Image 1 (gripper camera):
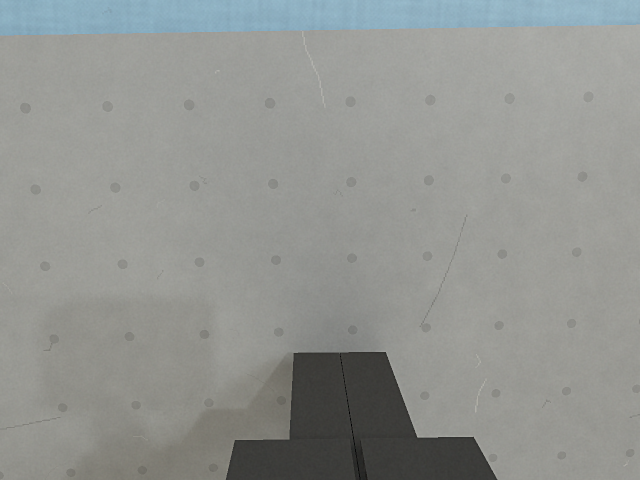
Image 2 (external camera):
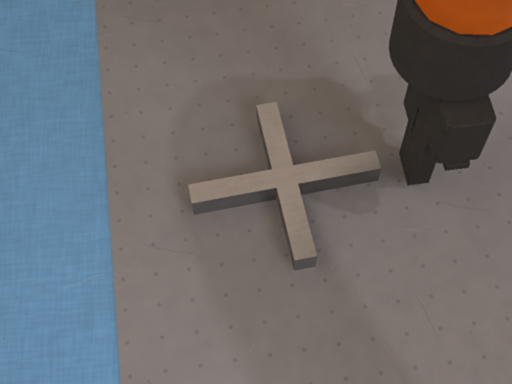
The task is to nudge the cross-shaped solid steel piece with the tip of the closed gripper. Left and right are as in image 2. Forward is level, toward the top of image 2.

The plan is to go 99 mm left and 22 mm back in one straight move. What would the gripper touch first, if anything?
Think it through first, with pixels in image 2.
Path of the gripper's tip: [413, 169] to [277, 197]
Height above the table: 6 mm to 6 mm
After 19 mm, a finger hits the cross-shaped solid steel piece at [378, 174].
Answer: The cross-shaped solid steel piece
